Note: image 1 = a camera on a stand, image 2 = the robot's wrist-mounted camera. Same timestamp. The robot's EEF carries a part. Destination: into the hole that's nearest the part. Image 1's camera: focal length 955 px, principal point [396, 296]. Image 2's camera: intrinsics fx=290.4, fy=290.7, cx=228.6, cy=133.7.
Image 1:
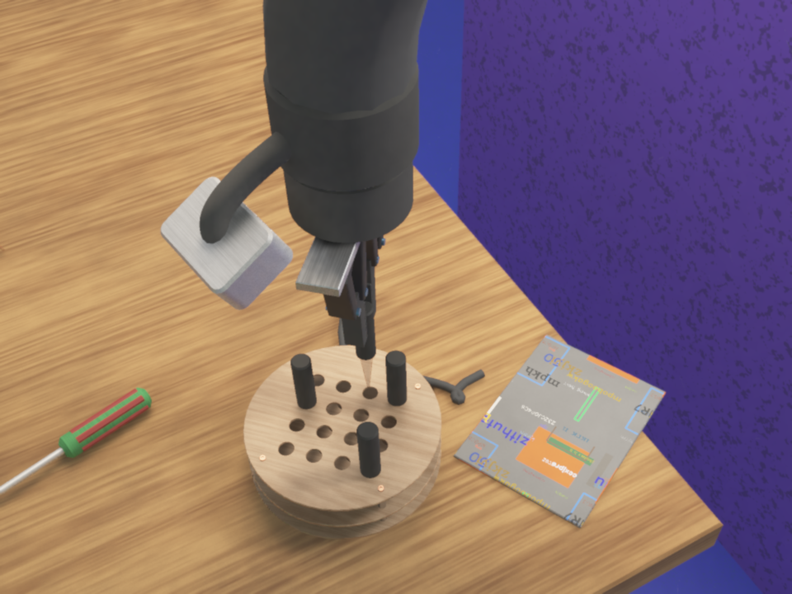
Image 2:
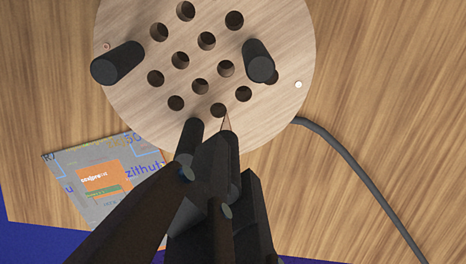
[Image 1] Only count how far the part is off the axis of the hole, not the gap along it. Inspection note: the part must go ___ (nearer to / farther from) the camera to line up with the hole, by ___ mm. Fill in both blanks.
Nearer to, 5.3 mm

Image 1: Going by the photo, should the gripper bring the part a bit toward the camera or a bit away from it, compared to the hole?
A bit toward the camera, 5.3 mm.

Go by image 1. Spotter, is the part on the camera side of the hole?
No
